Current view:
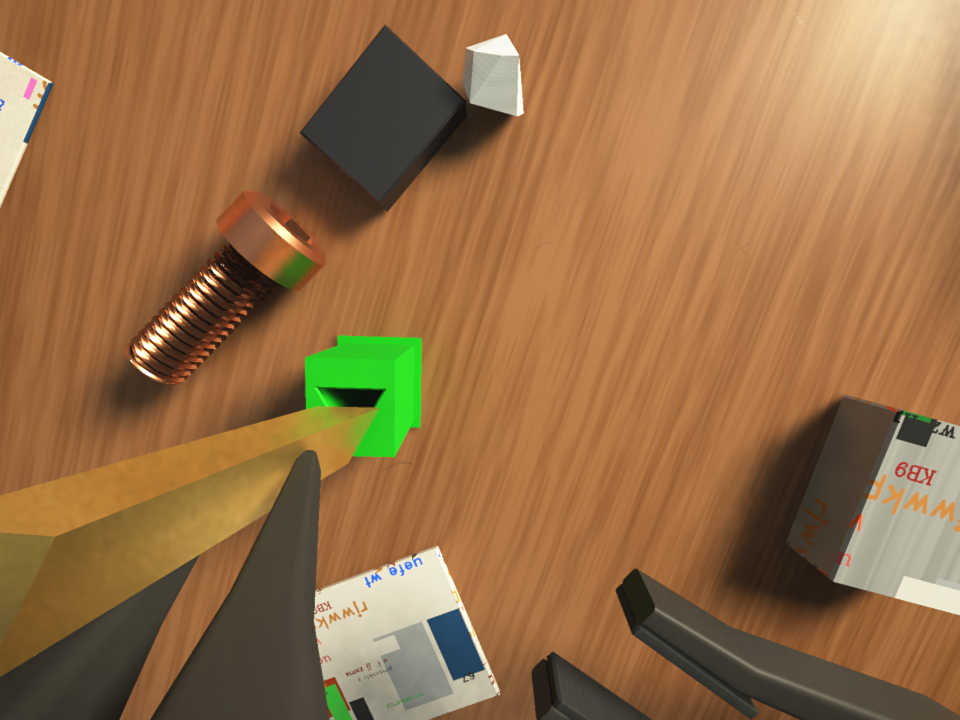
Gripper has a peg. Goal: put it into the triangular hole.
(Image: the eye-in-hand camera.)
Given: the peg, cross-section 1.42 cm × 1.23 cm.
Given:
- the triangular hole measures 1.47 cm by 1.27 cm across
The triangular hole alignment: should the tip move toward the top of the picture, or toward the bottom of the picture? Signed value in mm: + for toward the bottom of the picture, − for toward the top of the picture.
-3.3
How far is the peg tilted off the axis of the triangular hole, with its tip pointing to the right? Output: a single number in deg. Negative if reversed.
8
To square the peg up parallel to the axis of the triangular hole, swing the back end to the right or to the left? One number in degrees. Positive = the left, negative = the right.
-8
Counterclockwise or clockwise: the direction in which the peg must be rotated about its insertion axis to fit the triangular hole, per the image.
clockwise
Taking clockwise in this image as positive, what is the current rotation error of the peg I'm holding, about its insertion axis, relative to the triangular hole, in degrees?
-2°
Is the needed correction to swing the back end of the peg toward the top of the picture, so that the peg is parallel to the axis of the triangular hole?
no
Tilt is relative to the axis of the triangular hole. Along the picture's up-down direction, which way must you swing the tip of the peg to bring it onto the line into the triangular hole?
Upward
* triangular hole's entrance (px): (350, 408)
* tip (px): (348, 425)
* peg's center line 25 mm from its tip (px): (284, 452)
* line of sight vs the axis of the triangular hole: 20°
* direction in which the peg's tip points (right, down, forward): [0.14, -0.04, 0.99]
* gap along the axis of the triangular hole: 2.5 mm
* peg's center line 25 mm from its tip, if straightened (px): (306, 467)
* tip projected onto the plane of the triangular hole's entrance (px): (351, 422)
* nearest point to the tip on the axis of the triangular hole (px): (347, 410)
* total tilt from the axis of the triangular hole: 10°
